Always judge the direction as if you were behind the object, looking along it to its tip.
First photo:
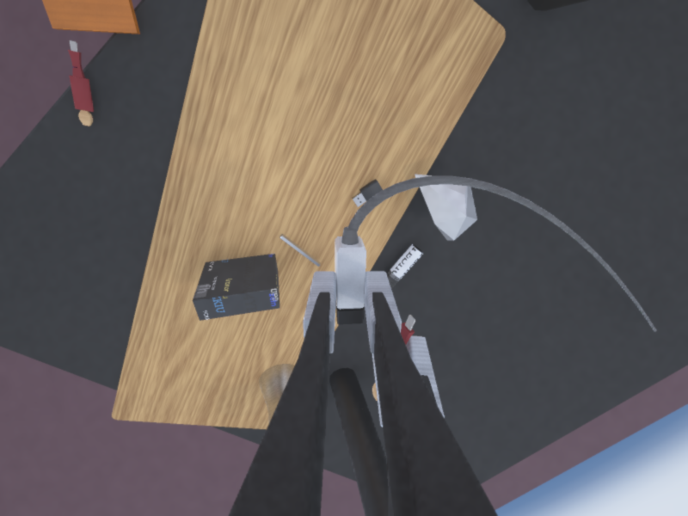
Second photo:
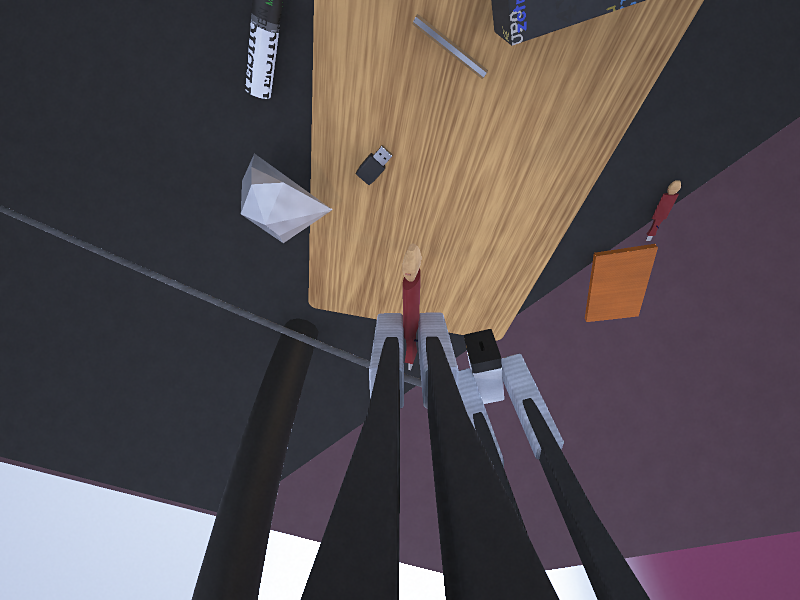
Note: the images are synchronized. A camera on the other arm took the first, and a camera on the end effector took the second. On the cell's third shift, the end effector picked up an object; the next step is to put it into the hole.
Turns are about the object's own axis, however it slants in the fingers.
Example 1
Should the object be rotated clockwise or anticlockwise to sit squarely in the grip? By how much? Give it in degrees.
Anticlockwise, 17 degrees
